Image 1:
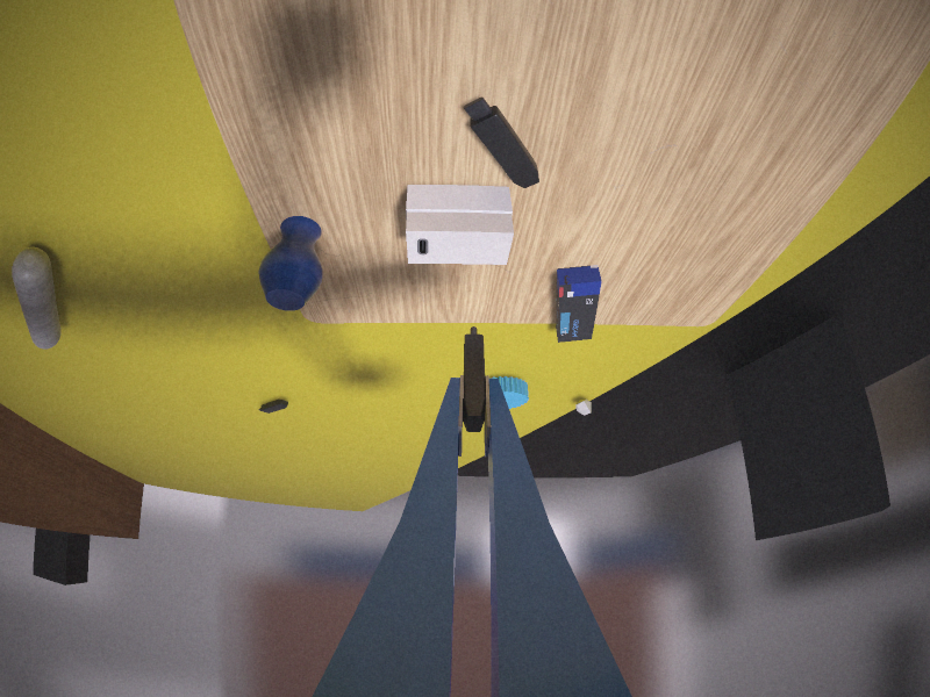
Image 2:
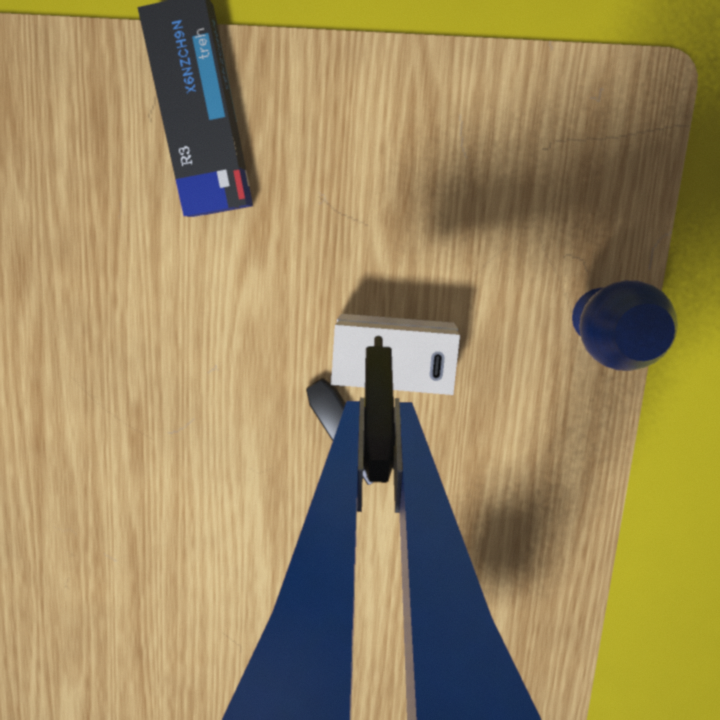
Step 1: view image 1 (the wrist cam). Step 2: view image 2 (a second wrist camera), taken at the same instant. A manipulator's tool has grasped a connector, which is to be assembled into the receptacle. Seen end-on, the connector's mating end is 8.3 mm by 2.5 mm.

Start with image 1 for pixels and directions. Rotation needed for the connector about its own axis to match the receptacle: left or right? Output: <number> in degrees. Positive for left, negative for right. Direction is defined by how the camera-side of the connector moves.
-3
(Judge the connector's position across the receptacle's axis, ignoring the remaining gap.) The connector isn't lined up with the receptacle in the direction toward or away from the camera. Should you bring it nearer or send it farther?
Nearer
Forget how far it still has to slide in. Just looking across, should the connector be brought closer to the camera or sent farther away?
closer
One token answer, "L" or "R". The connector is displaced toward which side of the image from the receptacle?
R
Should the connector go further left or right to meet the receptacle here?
left
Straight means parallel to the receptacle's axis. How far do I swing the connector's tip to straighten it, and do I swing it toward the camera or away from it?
26°, toward the camera
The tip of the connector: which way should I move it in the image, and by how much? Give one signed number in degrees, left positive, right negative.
3°
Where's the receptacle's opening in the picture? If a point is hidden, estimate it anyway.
(422, 246)
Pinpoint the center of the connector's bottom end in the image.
(473, 334)
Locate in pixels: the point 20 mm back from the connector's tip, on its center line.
(473, 368)
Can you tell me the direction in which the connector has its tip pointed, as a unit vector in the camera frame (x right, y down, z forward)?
[0.03, -0.62, 0.79]
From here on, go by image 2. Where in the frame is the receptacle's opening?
(437, 366)
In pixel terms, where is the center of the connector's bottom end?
(378, 346)
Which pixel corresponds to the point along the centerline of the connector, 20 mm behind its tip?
(378, 393)
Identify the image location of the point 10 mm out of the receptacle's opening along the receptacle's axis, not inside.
(439, 372)
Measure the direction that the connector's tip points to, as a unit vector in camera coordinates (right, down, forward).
[0.03, -0.62, 0.79]
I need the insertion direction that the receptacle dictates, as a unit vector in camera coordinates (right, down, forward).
[0.07, -0.21, 0.98]
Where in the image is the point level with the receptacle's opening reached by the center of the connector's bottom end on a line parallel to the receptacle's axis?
(381, 328)
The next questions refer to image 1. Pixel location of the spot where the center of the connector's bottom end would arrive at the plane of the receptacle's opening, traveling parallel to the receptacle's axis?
(470, 264)
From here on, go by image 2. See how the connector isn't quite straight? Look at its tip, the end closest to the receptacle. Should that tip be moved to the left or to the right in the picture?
Right
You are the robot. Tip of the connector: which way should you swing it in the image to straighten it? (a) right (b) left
a
